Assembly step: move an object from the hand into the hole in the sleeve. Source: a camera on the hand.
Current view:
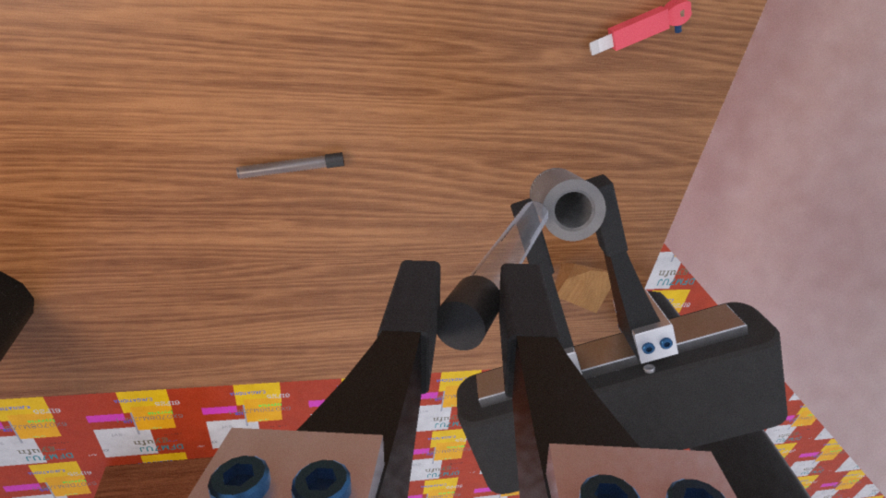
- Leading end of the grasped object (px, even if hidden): (535,213)
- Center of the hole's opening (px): (573,210)
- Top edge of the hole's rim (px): (574,192)
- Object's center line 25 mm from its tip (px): (520,234)
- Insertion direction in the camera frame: [0.06, -0.24, 0.97]

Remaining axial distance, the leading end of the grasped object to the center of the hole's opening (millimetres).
Hard to tell from nearly end-on: probably 0 to 13 mm. A side view would settle it.
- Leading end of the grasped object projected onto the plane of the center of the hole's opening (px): (534,213)
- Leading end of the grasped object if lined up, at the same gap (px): (574,211)
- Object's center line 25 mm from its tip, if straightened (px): (543,227)

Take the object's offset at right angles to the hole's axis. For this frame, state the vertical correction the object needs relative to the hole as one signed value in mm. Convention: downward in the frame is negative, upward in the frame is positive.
+1.1 mm

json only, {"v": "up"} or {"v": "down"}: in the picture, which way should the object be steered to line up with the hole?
{"v": "up"}

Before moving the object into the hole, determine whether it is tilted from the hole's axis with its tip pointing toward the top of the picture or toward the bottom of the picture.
Up

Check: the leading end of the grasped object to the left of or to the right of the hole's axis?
Left

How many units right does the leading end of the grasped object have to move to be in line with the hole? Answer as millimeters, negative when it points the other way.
+14.4

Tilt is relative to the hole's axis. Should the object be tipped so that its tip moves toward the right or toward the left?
Its tip should move toward the left.
